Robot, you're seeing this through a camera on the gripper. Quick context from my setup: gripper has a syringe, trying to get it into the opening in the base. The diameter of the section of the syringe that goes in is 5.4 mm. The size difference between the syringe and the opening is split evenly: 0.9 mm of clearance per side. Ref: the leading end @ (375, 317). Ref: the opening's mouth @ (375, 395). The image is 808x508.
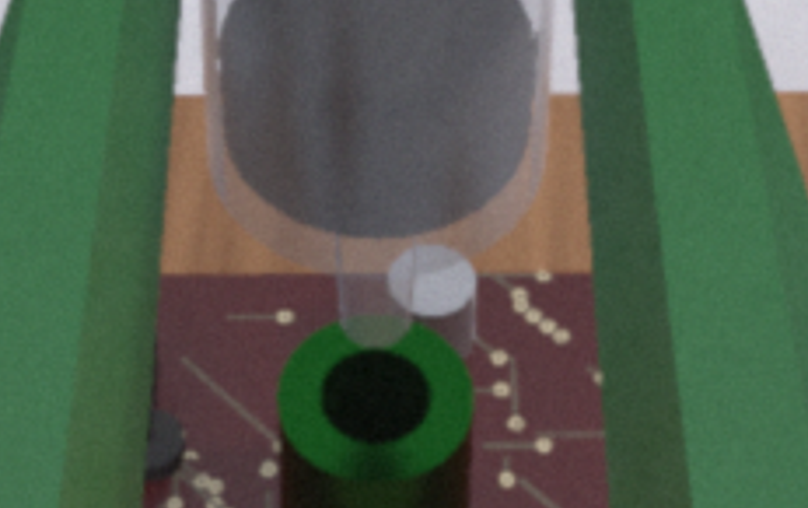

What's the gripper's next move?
It's lined up and straight, so push it straight in.
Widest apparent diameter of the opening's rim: 112 px
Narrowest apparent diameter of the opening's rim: 95 px
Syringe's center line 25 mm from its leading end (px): (376, 33)
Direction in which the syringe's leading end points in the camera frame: [0.01, 0.80, 0.59]
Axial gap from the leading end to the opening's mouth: 7.9 mm
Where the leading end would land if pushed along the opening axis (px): (375, 396)
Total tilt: 0 degrees
